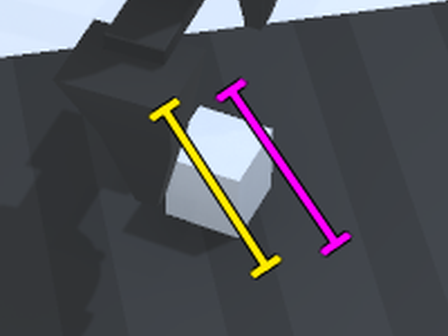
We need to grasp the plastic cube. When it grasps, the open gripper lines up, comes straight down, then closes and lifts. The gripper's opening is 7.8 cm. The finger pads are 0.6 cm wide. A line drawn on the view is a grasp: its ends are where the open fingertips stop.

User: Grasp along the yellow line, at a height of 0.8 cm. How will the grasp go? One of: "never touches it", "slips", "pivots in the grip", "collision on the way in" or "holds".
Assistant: holds
